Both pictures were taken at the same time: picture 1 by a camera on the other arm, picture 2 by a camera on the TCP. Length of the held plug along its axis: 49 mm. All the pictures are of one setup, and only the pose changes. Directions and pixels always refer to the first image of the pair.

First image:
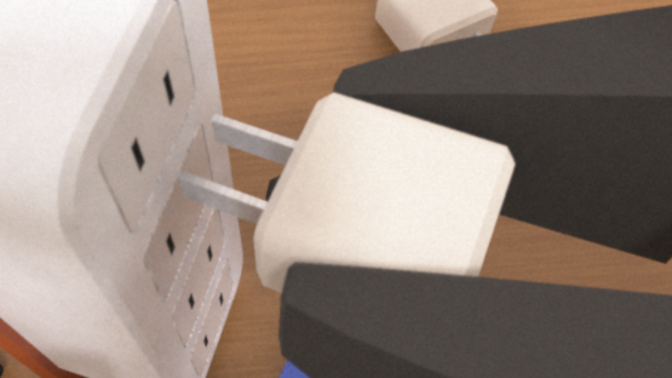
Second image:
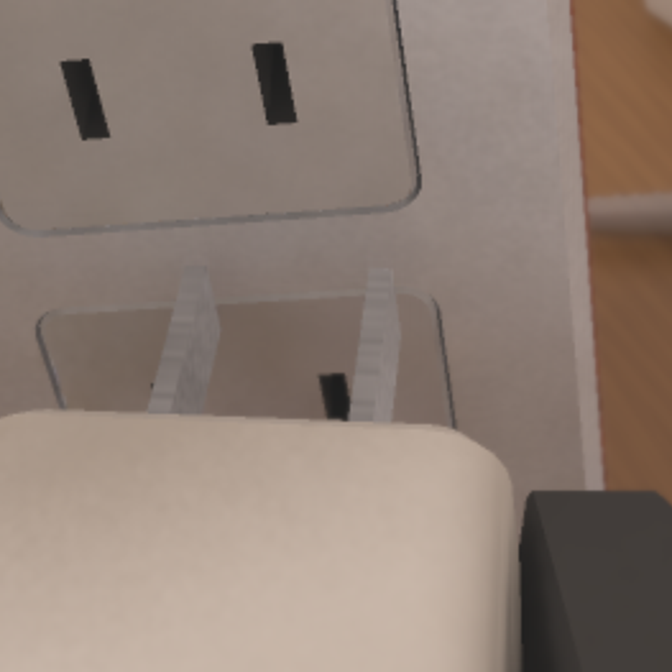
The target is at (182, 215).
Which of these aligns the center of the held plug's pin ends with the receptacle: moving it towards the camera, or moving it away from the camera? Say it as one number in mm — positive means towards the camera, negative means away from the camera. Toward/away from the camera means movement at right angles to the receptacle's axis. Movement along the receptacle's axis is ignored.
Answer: -10.9
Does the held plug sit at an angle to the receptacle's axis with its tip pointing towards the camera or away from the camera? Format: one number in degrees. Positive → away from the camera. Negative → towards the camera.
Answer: 3
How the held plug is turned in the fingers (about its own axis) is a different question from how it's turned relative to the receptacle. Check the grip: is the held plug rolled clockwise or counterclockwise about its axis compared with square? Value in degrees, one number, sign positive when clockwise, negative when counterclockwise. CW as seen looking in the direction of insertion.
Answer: -9
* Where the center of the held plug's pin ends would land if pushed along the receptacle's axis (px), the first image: (181, 150)
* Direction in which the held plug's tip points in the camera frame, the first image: [-0.91, -0.35, 0.25]

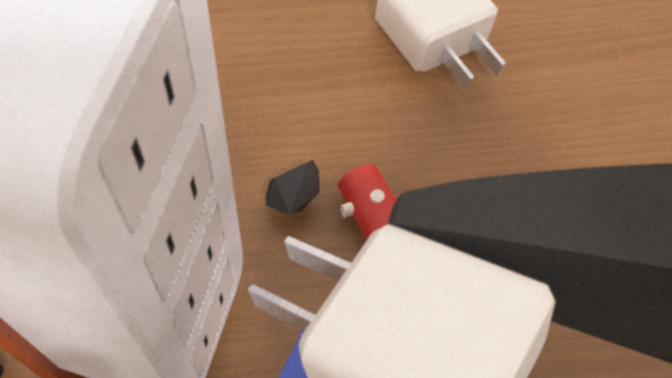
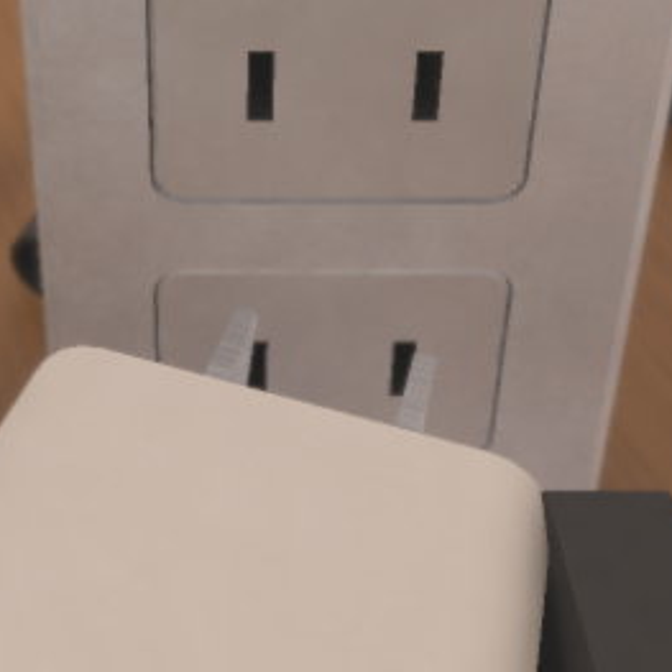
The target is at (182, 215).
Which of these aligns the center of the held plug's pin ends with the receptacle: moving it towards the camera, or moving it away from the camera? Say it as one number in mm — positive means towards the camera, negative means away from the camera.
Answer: 9.1
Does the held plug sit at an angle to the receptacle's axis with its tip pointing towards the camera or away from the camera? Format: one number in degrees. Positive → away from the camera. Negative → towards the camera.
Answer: 20
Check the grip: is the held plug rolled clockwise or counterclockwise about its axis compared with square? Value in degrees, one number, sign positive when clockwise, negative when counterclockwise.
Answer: 7
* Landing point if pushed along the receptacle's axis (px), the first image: (186, 246)
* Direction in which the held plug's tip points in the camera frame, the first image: [-0.78, -0.35, 0.52]

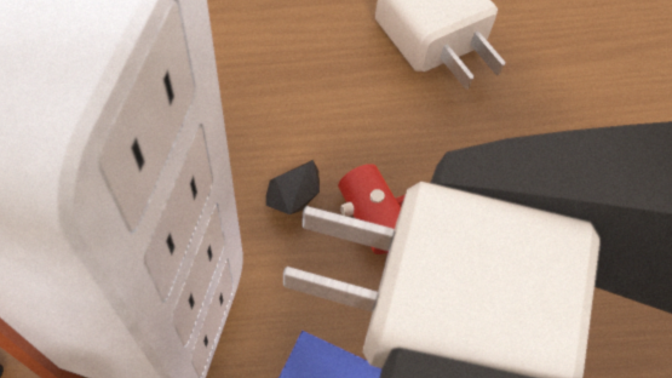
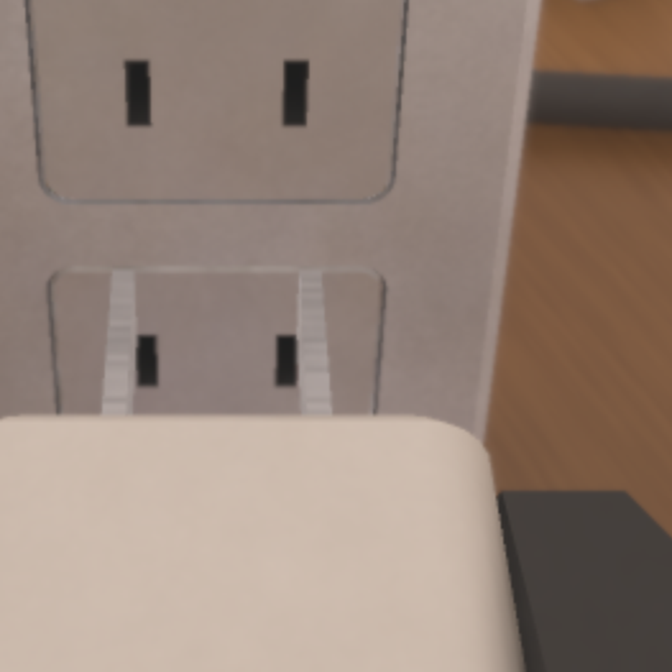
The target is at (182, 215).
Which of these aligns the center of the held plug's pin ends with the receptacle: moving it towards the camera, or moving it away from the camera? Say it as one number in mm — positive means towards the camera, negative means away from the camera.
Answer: 0.0
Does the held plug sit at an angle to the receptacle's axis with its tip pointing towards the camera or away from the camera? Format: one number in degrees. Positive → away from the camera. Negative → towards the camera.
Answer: 0
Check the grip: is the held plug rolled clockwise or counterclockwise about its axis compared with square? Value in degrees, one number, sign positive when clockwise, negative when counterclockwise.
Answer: 0
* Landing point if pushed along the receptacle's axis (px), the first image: (182, 215)
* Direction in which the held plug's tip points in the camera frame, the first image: [-0.94, -0.26, 0.21]

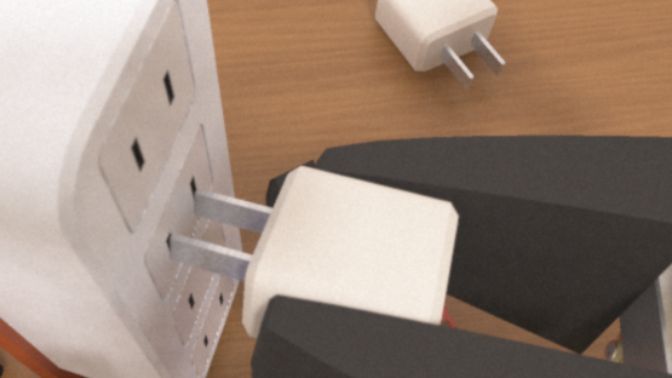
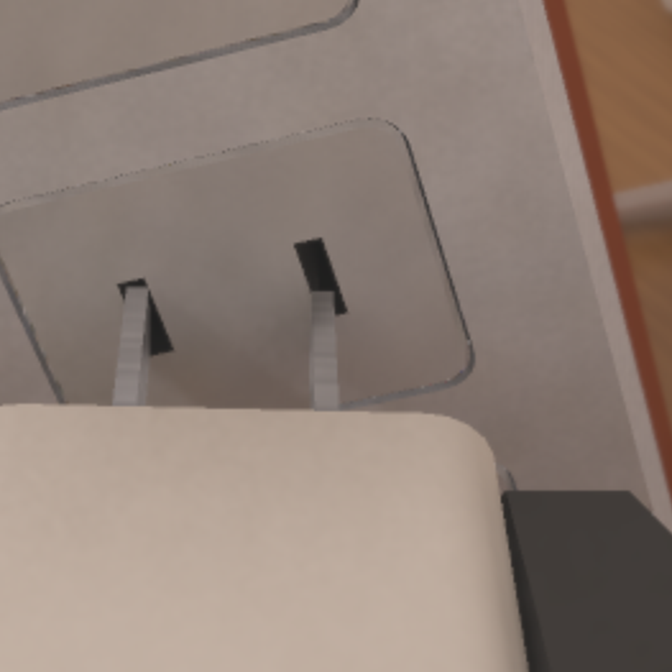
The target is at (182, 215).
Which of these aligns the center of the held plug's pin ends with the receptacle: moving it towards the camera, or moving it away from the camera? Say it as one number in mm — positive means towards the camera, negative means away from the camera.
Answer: 1.3
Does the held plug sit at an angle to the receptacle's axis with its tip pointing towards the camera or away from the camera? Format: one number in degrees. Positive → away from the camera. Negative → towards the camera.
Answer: 0
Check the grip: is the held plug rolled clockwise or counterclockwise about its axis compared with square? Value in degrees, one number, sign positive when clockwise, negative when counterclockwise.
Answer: 0
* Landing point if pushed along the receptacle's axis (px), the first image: (182, 223)
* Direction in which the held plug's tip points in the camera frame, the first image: [-0.94, -0.26, 0.21]

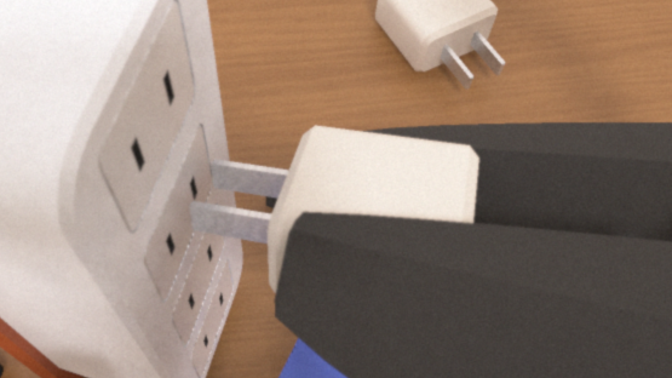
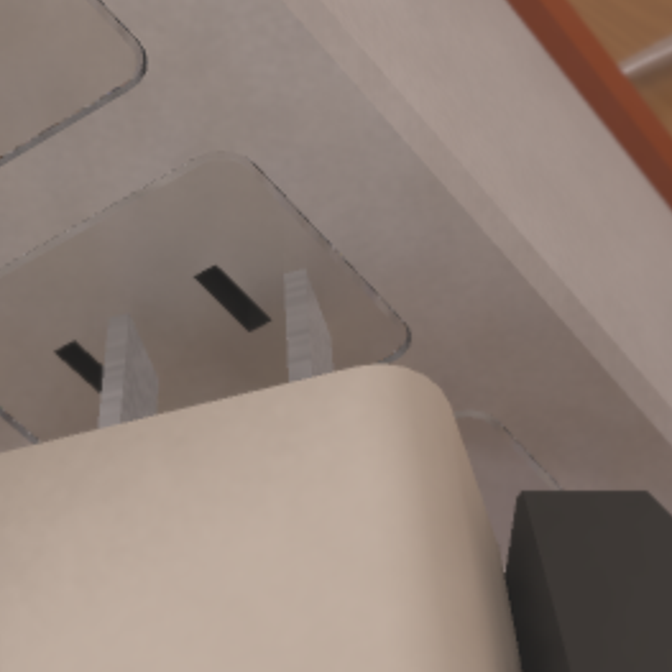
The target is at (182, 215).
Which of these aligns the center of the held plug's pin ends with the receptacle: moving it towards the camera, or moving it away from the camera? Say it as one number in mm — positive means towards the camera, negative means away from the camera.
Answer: 2.0
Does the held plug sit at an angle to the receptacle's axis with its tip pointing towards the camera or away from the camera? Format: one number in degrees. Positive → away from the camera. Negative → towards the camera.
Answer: 3
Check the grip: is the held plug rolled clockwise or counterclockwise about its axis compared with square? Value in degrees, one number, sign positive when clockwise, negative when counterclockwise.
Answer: -18
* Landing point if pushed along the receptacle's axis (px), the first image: (192, 191)
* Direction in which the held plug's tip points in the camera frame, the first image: [-0.95, -0.17, 0.26]

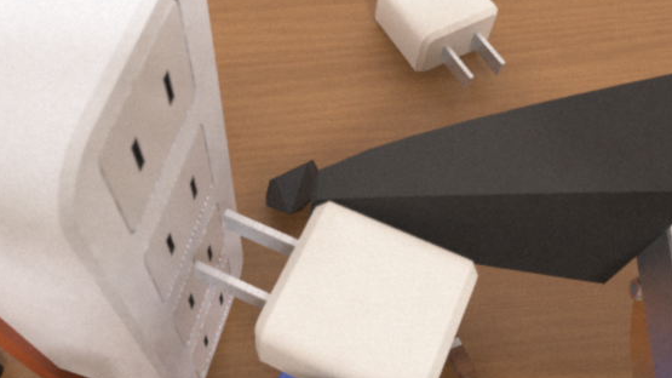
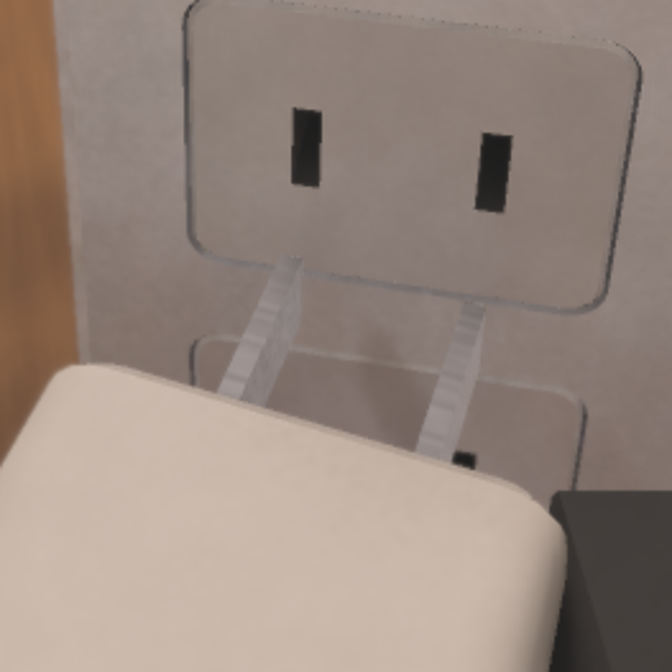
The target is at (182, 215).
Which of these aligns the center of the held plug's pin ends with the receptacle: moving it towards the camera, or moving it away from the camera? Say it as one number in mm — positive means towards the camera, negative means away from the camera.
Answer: 8.3
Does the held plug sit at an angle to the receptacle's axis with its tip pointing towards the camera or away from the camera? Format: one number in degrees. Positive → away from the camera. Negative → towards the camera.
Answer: 2
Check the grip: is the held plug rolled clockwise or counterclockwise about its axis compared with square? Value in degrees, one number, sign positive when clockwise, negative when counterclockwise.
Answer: -1
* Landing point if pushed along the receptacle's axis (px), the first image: (188, 237)
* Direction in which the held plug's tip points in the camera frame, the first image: [-0.89, -0.40, 0.23]
